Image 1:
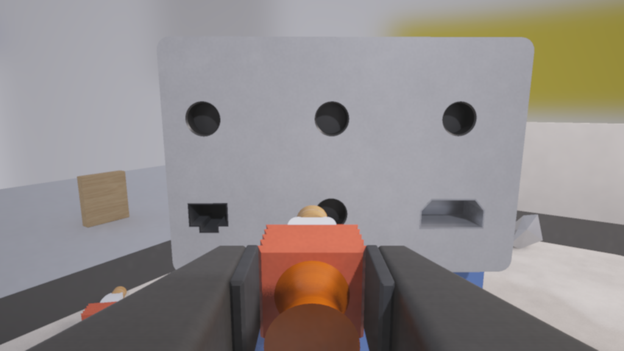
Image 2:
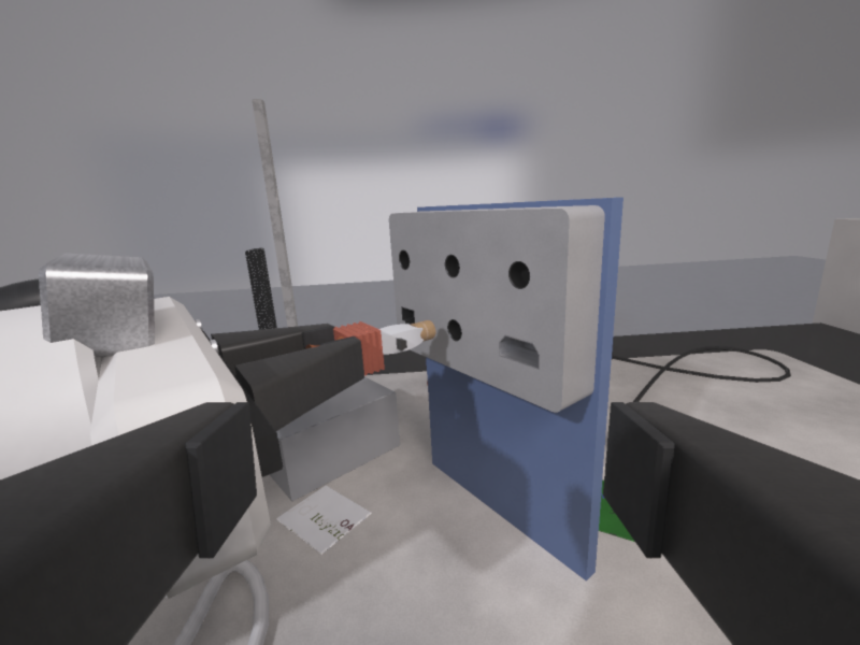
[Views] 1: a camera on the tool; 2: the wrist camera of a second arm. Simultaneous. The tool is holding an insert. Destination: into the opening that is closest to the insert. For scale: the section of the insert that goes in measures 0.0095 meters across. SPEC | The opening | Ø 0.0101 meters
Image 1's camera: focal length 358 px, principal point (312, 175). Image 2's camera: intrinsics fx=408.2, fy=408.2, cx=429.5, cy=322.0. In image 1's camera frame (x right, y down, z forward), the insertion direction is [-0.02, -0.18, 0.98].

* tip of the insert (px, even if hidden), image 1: (311, 219)
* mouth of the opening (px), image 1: (330, 214)
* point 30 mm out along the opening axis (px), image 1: (339, 248)
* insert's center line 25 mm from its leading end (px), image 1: (311, 251)
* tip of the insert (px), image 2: (430, 329)
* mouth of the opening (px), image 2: (454, 330)
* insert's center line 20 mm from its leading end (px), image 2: (395, 338)
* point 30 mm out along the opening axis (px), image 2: (403, 344)
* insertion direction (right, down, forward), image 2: [0.80, -0.21, 0.57]
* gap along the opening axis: 10.0 mm
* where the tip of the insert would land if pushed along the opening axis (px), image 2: (446, 325)
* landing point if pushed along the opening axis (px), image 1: (311, 210)
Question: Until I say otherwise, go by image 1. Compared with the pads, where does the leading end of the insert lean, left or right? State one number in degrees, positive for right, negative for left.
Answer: 0
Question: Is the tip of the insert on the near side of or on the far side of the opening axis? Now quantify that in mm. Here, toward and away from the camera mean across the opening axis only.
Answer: near side, 2.2 mm
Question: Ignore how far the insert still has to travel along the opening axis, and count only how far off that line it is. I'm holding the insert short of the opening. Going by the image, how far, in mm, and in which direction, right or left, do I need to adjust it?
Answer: 6.3 mm, right
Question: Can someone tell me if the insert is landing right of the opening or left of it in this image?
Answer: It's landing left of it.
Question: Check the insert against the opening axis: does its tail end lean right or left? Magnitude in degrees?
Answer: left, 1°
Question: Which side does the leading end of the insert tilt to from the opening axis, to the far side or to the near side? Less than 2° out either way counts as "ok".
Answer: ok
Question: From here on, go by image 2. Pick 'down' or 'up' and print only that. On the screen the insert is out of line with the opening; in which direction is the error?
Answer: up
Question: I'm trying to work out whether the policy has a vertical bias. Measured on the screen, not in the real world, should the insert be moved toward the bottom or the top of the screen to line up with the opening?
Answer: Bottom
